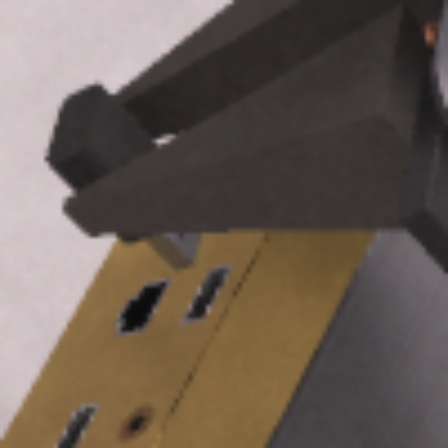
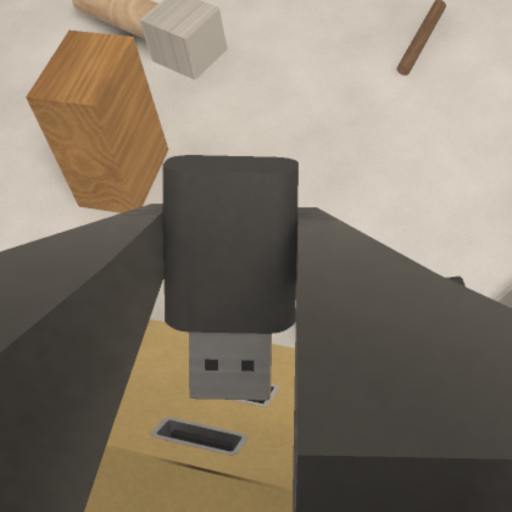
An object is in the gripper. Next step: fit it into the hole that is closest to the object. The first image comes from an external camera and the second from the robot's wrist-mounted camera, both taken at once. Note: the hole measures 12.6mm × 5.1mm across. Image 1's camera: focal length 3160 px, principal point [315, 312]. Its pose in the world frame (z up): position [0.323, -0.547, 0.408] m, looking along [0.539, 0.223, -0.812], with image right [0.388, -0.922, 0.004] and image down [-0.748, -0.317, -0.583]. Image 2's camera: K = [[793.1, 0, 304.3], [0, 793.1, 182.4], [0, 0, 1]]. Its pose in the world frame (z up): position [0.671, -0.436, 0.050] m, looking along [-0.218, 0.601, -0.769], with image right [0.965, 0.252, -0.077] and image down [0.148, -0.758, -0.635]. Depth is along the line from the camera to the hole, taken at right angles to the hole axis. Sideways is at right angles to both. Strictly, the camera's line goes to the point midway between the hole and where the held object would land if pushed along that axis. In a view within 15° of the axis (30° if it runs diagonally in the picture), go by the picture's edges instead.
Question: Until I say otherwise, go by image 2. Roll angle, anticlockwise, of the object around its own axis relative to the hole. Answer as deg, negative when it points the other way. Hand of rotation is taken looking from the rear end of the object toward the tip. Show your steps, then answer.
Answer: Across its tip, its midline runs from [191, 392] to [270, 393]
Matched to the hole, that would run from [193, 387] to [269, 398]
So it's rolled about 14° anticlockwise
So: 14
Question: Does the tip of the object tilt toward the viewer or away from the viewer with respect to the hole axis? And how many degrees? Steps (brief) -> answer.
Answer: If it were straight, the object would be seen about 64° from end-on
It's seen about 61° from end-on
Its rear end leans 64 - 61 = 3° toward the viewer, so its tip points away from the viewer
So: 3° away
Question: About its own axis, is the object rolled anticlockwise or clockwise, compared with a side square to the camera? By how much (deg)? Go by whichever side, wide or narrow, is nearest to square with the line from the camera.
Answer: 5° clockwise
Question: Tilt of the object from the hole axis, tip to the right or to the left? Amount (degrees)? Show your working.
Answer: Tip at [230, 392]
30 mm back along its center line: [231, 201]
If it were straight, that would be at [249, 199]
The difference has a component of 17.6 px to the left
At about 7.04 px/mm, that's 17.6 / 7.04 = 2.5 mm
Its rear end leans asin(2.5 / 30) = 5° that way, so its tip points to the right
So: 5° right
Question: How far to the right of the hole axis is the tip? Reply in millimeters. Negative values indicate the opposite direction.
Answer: 4.2
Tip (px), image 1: [191, 245]
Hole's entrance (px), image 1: [207, 294]
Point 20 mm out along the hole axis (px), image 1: [140, 223]
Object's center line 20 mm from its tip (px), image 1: [126, 177]
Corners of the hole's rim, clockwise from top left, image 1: [211, 271], [230, 267], [202, 317], [184, 321]
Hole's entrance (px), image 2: [199, 435]
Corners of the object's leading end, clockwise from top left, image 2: [193, 384], [271, 386], [270, 401], [189, 399]
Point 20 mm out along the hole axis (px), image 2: [210, 313]
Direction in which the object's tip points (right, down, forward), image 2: [-0.03, 0.97, 0.25]
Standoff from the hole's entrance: 8.4 mm
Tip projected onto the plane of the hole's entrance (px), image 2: [226, 443]
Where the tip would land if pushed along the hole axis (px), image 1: [219, 275]
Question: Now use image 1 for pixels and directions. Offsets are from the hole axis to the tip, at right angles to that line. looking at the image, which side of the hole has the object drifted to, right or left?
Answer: right
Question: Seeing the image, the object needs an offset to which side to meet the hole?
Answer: The left
